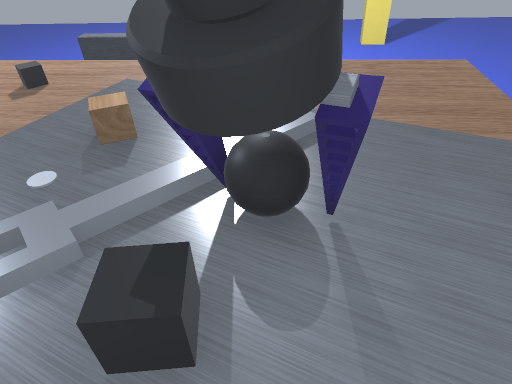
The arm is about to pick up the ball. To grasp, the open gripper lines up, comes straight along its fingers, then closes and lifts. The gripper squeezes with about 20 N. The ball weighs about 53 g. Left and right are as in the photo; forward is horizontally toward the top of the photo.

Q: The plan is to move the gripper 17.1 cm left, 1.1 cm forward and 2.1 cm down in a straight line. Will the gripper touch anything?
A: Yes.
